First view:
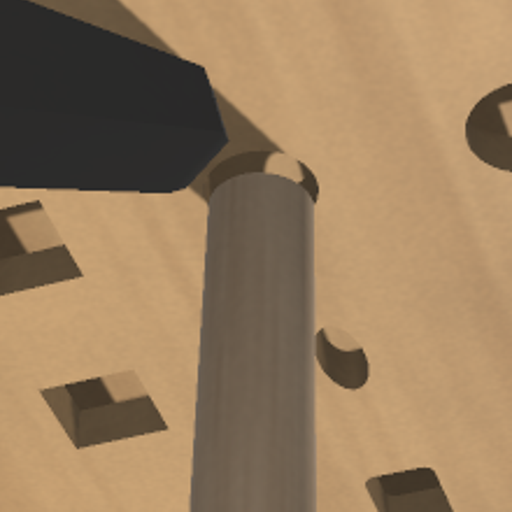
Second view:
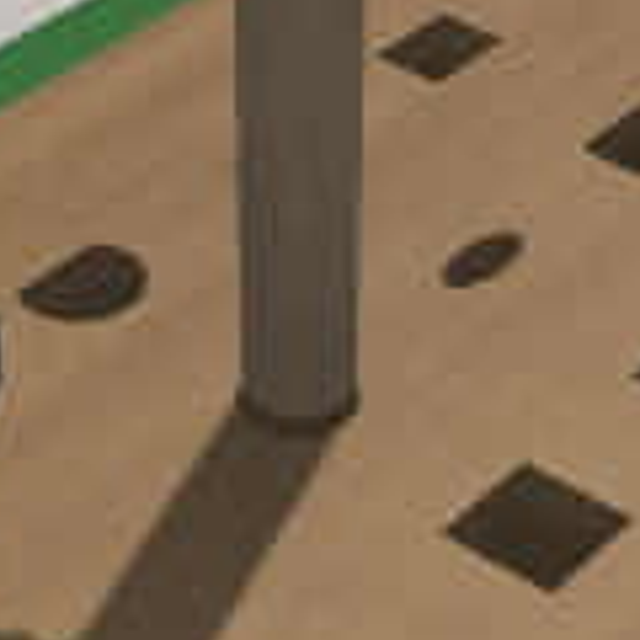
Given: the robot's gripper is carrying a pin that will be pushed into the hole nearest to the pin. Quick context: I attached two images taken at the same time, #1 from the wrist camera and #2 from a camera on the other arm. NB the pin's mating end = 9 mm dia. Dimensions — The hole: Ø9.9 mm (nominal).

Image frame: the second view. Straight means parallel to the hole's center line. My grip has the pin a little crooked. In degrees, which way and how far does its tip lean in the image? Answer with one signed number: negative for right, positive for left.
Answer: 2°
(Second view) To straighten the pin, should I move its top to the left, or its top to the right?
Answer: Top to the left
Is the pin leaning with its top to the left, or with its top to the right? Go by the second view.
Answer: Top to the right
